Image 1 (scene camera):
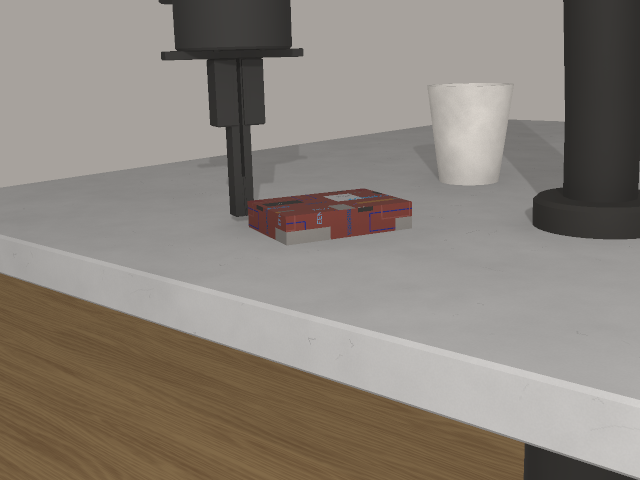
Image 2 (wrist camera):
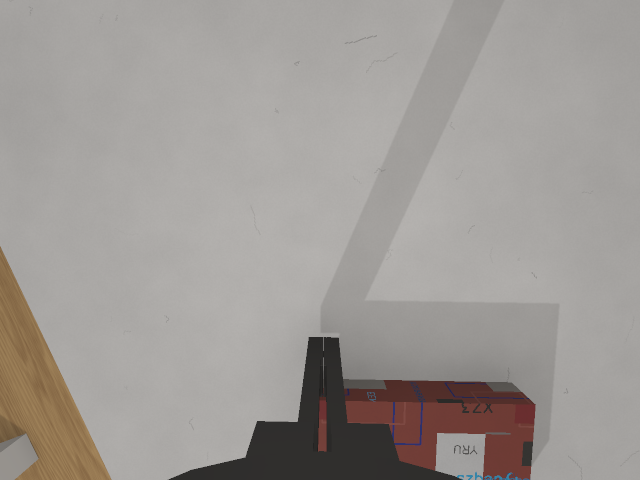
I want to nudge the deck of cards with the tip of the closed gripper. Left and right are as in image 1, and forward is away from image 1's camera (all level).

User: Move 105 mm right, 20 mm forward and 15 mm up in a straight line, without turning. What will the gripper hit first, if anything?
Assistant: The deck of cards
